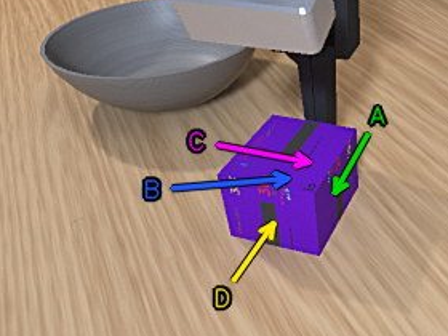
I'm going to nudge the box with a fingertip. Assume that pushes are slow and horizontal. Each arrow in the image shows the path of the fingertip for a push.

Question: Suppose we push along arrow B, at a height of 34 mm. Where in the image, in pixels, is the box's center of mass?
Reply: (294, 181)

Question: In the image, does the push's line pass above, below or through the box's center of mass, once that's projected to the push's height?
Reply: Below it

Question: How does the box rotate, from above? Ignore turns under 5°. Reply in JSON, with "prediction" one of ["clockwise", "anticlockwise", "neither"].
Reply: {"prediction": "anticlockwise"}
